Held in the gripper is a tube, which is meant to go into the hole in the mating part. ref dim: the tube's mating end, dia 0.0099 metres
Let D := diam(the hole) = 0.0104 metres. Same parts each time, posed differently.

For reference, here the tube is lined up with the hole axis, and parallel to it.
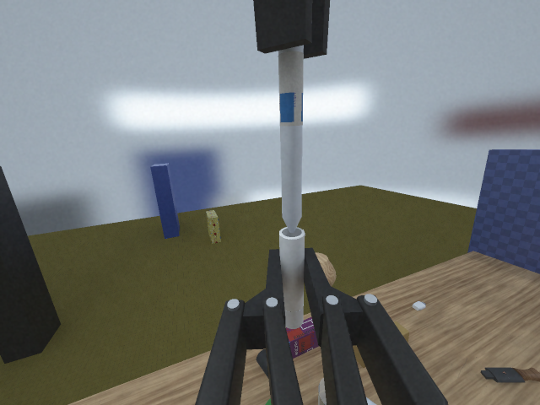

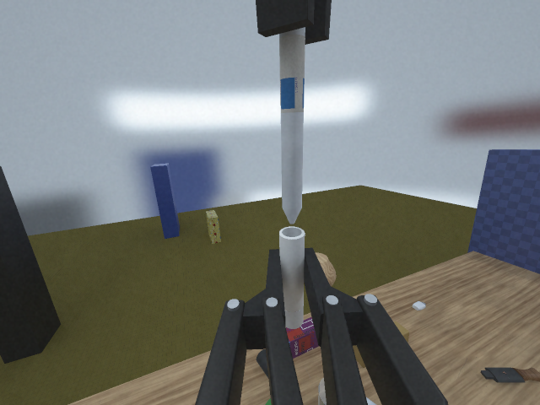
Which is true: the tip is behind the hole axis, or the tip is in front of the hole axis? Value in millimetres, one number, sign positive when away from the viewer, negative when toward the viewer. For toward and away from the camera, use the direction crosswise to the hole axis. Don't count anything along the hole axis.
0
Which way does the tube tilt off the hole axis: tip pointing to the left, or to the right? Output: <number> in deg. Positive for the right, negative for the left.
0
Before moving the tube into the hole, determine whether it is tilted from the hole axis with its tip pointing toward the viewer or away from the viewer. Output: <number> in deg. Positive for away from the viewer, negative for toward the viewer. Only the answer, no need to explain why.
0

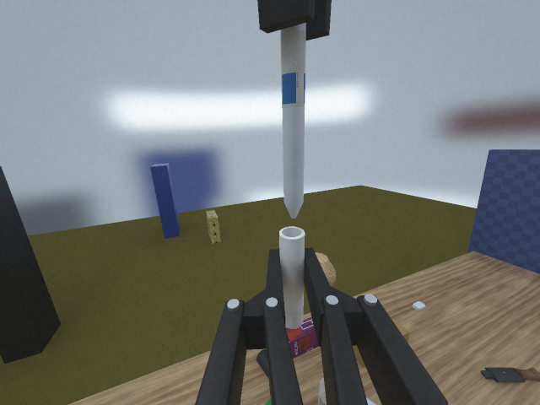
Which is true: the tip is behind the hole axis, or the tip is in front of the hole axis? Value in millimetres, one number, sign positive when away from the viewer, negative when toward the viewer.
2
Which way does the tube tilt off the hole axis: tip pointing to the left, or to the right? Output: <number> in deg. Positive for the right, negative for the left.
0
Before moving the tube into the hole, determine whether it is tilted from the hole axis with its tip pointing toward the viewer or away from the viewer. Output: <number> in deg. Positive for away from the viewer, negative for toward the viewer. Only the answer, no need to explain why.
0

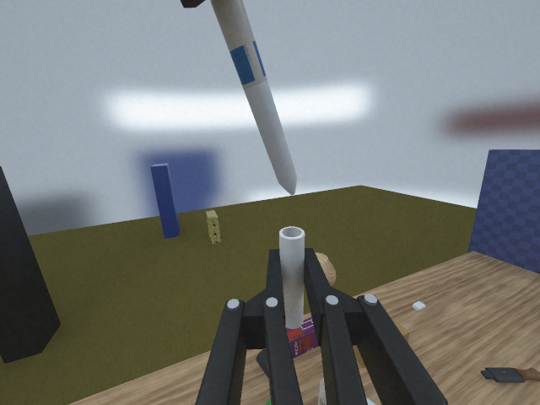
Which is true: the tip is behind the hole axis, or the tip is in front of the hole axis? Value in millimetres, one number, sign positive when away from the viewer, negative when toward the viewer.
5
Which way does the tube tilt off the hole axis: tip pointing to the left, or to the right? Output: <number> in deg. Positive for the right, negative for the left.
16
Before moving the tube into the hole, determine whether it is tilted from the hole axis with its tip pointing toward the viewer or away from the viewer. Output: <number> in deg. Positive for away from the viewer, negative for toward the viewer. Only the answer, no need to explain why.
14

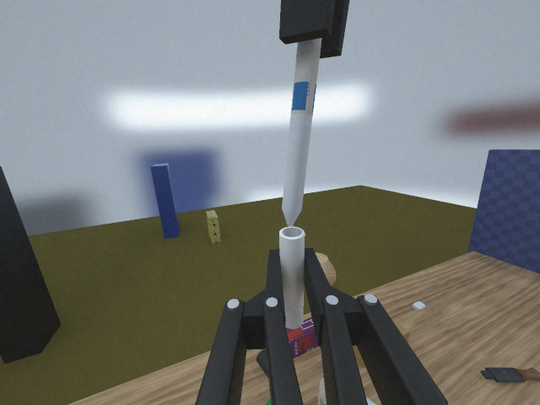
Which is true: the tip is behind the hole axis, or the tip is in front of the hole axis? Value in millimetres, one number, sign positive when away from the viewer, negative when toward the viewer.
-2
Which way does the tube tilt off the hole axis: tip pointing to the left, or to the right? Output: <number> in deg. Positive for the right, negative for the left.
-6
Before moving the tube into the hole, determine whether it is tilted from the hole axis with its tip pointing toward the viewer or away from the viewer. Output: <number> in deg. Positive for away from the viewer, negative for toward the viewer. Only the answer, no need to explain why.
-8

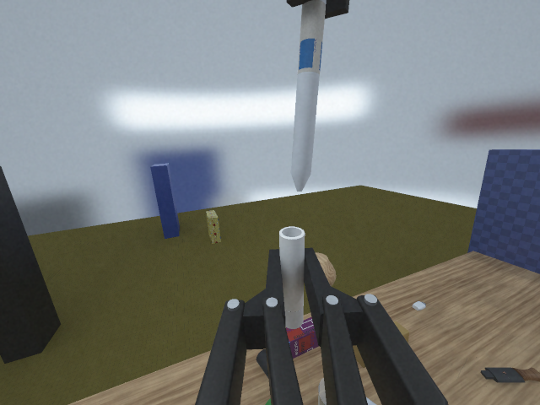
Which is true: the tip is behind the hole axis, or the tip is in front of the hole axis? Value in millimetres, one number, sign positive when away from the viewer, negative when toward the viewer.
3
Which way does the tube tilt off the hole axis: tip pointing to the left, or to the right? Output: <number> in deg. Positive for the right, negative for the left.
-4
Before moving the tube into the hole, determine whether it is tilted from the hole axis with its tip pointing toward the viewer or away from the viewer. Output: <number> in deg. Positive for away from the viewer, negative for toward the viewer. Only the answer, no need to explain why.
-9

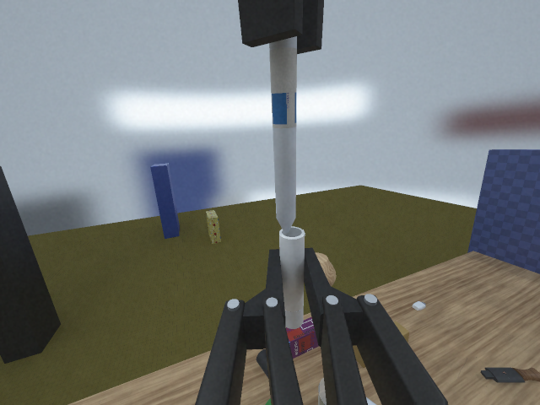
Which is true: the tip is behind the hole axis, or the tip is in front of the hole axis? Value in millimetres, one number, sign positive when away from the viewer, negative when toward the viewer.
0
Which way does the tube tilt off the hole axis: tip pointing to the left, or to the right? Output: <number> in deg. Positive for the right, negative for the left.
0
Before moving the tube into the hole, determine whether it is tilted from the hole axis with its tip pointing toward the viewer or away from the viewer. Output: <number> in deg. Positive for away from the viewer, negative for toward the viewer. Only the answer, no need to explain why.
6
